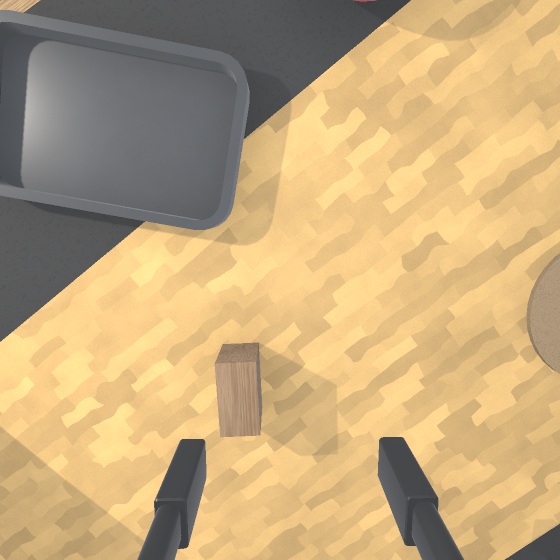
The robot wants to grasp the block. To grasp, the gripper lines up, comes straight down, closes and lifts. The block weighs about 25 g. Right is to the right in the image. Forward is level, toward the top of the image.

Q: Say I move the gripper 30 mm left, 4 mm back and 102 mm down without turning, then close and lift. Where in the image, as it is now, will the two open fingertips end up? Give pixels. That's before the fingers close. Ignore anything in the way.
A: (187, 368) and (290, 367)

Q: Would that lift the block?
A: Yes
